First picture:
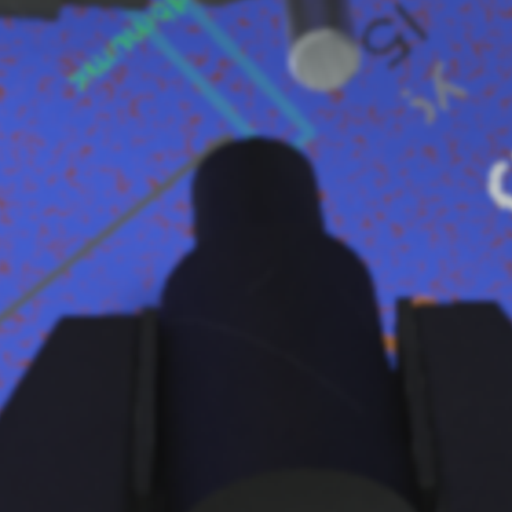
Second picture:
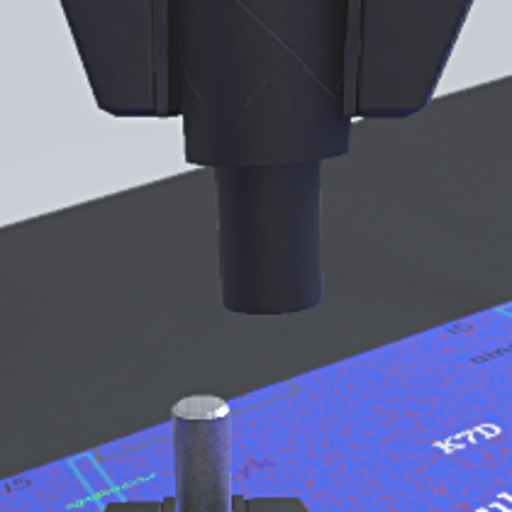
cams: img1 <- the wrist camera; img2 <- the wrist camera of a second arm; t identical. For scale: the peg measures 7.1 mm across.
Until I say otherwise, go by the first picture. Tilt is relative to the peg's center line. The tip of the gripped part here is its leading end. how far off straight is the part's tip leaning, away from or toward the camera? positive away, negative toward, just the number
-1.6°
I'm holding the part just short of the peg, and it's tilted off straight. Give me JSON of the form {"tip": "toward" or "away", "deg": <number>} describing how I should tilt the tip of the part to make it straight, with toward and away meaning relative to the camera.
{"tip": "away", "deg": 1.6}
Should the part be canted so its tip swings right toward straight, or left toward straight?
Right
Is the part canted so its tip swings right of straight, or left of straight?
Left
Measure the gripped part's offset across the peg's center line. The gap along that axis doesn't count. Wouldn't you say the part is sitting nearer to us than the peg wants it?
No
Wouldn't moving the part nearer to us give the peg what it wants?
Yes
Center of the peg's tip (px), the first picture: (325, 63)
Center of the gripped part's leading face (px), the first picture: (253, 186)
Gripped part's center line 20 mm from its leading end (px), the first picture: (269, 326)
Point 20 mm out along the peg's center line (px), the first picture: (341, 180)
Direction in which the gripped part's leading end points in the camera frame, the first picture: [-0.03, -0.60, 0.80]
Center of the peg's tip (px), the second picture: (200, 404)
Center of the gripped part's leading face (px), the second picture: (271, 302)
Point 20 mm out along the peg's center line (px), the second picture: (195, 244)
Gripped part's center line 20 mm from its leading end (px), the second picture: (266, 133)
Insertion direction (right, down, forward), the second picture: [0.05, 0.92, 0.39]
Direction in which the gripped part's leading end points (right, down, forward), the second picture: [0.08, 0.93, 0.36]
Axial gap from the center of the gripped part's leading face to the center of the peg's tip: 11.5 mm
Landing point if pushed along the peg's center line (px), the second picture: (272, 390)
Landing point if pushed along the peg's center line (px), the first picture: (250, 120)
